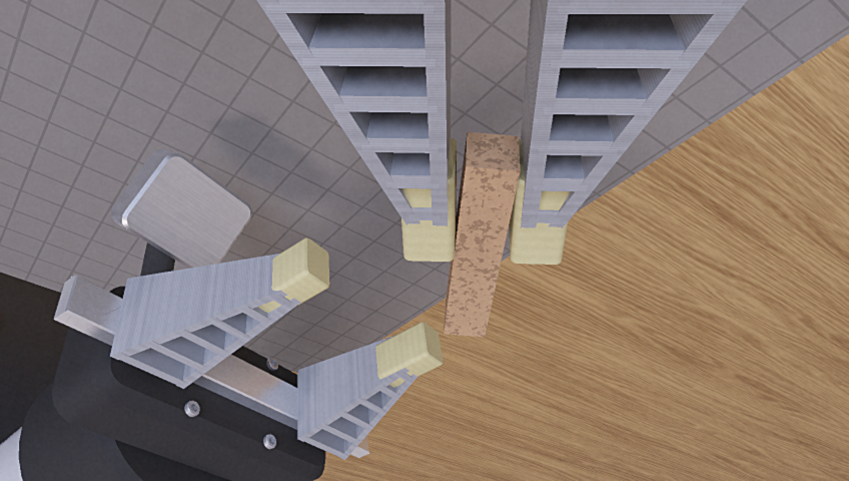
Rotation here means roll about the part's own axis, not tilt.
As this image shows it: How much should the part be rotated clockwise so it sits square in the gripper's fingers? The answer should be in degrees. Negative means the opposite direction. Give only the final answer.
0
